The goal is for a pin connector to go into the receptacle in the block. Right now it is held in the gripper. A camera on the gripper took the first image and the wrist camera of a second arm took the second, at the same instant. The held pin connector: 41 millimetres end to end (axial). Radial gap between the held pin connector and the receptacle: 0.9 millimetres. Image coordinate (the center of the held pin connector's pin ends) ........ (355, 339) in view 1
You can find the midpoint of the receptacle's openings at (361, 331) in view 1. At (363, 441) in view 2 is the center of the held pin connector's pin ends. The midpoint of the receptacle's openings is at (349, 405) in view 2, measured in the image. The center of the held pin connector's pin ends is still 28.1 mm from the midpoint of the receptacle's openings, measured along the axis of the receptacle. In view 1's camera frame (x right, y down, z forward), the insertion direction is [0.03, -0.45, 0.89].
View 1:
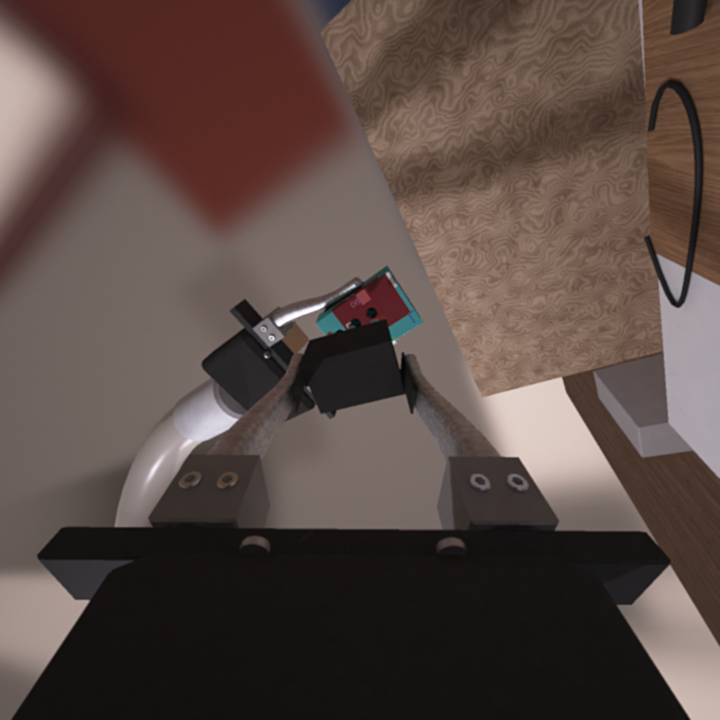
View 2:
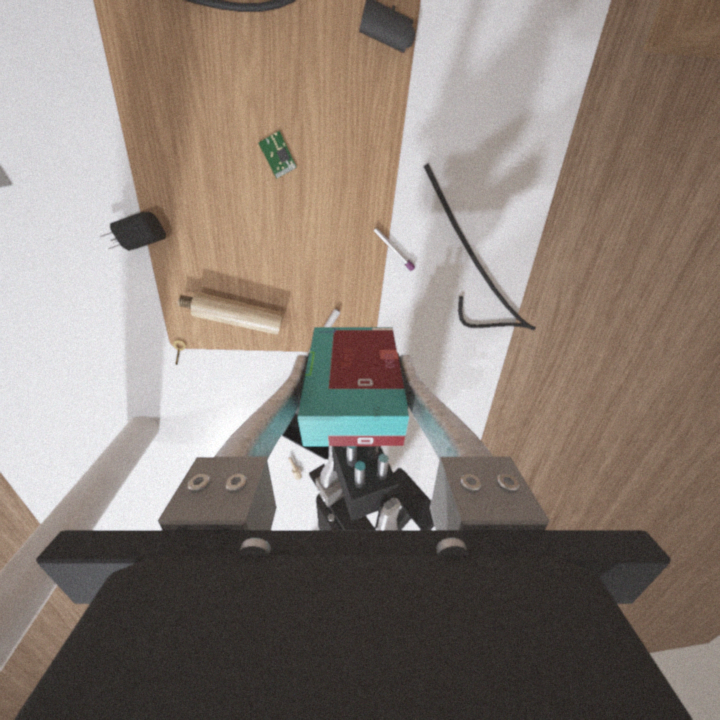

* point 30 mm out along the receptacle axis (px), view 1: (361, 351)
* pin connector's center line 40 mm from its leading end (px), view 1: (353, 378)
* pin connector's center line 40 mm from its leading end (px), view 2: (361, 481)
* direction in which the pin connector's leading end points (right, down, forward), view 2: [0.00, -0.76, -0.65]
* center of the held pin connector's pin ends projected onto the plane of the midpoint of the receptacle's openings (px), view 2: (364, 403)
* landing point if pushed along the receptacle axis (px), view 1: (356, 322)

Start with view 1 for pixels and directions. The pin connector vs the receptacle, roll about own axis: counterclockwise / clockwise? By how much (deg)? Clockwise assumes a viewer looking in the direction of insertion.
clockwise, 19.0°

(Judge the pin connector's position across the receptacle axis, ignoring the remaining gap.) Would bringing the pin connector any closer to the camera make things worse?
Yes

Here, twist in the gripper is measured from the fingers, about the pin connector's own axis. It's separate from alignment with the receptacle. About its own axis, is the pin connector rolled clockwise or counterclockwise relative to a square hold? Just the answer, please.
counterclockwise
